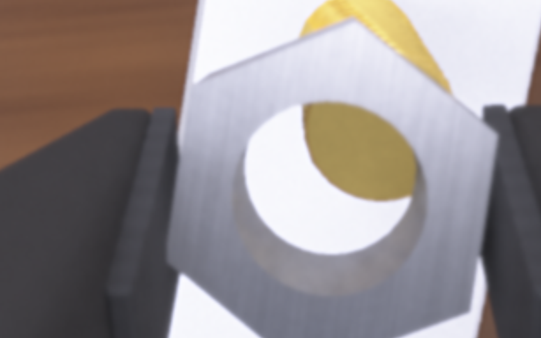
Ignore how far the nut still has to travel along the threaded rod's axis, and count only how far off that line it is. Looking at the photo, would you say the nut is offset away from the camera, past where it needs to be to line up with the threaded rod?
Yes

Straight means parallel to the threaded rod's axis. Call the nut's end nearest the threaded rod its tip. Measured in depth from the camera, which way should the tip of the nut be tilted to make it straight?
Toward the camera

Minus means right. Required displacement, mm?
-5.7 mm
